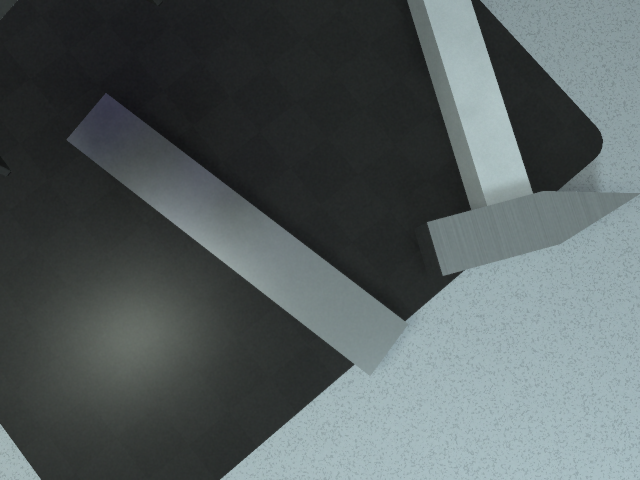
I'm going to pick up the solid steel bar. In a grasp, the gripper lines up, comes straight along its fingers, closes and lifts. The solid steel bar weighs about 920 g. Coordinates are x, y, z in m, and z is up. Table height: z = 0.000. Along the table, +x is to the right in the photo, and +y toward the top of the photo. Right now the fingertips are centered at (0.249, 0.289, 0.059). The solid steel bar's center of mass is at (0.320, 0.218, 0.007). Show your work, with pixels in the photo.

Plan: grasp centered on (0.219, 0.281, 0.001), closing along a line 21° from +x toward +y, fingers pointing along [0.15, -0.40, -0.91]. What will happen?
Open fingertips: (4, 165) and (163, 108)
Their height above the table: 0.001 m
Way in: a finger hits the table at (160, 93).
Answer: A finger hits the table on the way in.
